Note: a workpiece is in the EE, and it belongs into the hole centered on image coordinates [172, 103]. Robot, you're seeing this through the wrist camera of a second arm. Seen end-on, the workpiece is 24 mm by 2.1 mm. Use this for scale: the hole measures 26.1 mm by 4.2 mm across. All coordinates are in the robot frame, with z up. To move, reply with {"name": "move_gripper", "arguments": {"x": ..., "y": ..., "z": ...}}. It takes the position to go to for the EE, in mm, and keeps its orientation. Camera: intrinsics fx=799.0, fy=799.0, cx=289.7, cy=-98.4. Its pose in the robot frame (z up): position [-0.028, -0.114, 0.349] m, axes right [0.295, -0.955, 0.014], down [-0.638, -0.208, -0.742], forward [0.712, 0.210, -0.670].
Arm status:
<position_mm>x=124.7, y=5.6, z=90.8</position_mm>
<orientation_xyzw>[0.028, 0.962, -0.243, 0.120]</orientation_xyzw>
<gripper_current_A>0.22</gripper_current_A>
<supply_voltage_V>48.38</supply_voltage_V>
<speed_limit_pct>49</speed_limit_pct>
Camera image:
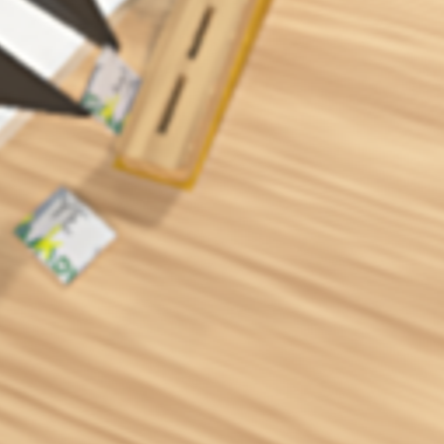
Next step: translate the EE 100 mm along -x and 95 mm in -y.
{"name": "move_gripper", "arguments": {"x": 24.7, "y": -89.4, "z": 90.8}}
